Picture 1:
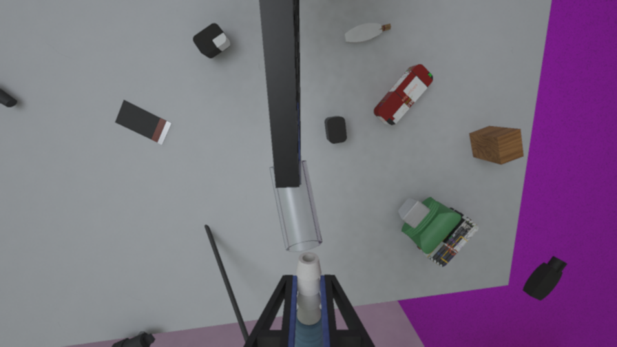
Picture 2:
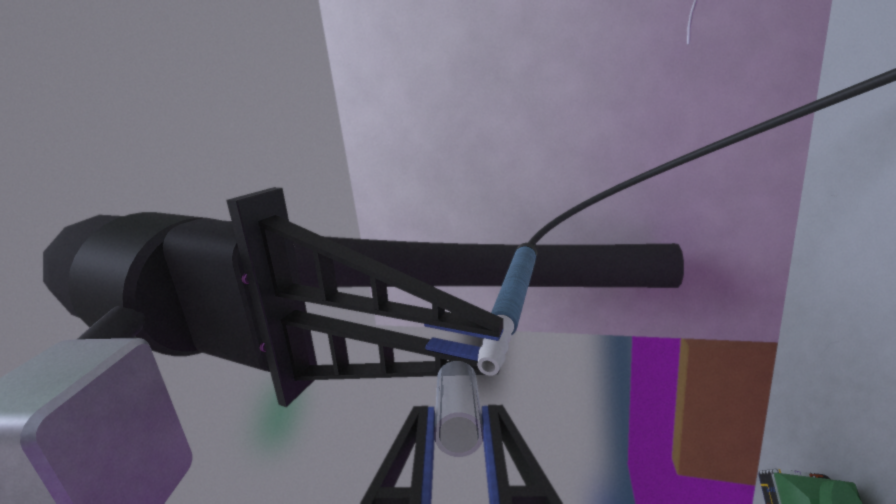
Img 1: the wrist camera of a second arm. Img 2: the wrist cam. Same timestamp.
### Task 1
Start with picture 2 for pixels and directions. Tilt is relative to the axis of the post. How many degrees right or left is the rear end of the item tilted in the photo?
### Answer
14° right.

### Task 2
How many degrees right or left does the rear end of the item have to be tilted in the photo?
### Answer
14° left.

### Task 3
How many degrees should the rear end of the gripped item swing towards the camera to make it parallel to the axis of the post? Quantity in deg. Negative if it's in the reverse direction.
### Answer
-16

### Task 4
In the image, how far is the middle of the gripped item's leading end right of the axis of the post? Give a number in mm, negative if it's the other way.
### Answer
-8.0

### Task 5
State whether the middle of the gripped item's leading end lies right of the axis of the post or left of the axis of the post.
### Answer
Left
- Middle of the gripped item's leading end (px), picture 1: [304, 245]
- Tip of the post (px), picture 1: [308, 258]
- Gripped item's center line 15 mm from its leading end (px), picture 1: [294, 200]
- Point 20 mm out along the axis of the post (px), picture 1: [308, 207]
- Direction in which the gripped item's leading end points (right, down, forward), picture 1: [0.20, 0.98, -0.02]
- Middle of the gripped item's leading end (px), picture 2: [456, 378]
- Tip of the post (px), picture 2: [488, 366]
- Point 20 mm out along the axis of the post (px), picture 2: [473, 410]
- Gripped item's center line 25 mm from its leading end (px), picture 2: [458, 430]
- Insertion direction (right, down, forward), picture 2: [0.31, -0.36, 0.88]
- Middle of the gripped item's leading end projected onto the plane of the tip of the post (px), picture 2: [465, 358]
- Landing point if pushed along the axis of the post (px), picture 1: [304, 272]
